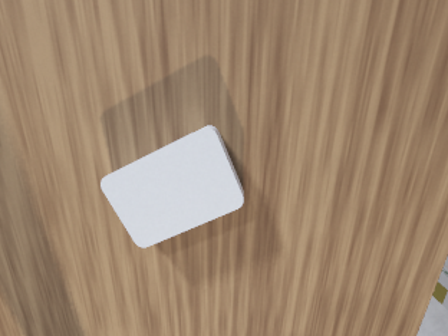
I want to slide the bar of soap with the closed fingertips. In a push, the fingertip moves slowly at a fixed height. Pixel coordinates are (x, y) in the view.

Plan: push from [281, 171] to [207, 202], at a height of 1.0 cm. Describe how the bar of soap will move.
It slides, and turns clockwise by about 25° (seen from above).
